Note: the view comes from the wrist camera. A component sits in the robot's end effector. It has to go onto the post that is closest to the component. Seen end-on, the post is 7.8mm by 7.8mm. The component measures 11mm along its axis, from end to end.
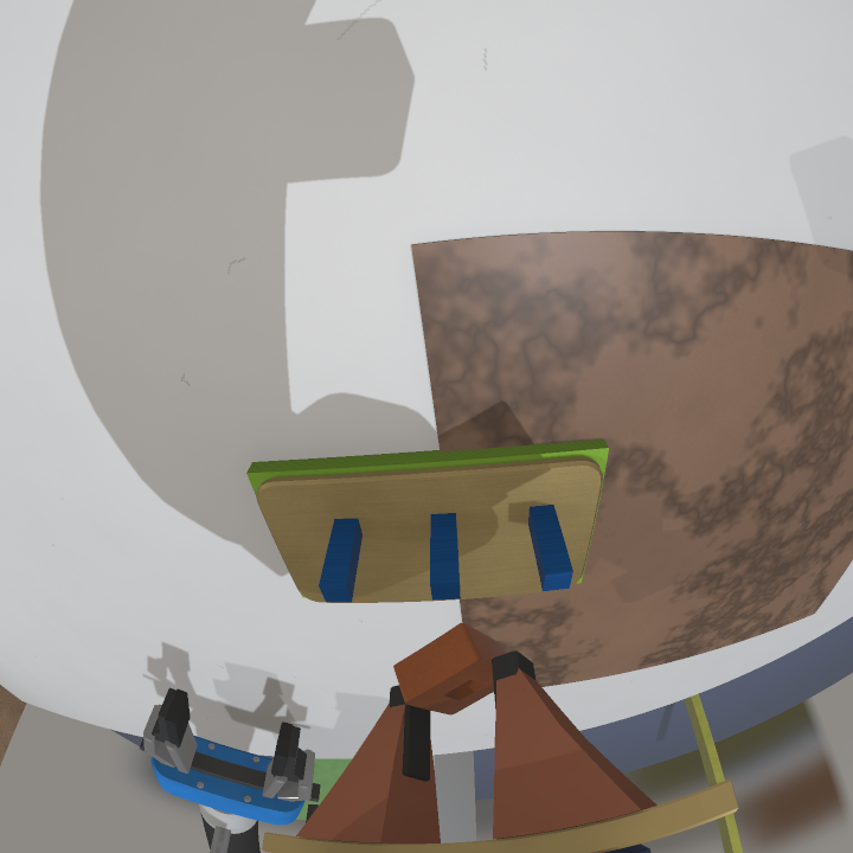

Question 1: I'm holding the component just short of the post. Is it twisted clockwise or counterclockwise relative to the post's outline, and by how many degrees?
Counterclockwise, 30 degrees.
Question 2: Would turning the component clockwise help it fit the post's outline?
Yes.
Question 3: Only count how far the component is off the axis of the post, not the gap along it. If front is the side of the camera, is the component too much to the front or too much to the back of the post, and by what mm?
Too much to the back, 8.9 mm.
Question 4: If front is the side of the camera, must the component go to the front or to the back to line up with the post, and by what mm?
To the front, 8.9 mm.
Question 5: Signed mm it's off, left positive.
-0.7 mm
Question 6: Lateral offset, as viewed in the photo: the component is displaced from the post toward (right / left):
Right
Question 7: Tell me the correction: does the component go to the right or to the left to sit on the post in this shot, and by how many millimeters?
To the left, 0.7 millimeters
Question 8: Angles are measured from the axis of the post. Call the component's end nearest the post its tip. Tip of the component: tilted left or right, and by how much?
Left by 19°
